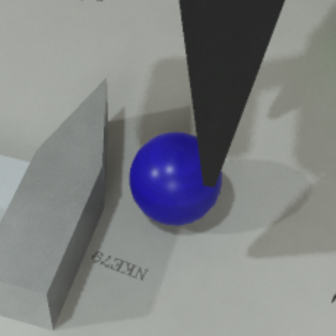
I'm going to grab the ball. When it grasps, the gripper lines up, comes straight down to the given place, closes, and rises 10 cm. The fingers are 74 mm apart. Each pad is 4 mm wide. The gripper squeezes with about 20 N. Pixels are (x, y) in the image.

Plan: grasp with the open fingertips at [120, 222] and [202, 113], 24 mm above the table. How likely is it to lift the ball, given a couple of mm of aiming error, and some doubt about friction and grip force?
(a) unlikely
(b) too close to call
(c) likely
b
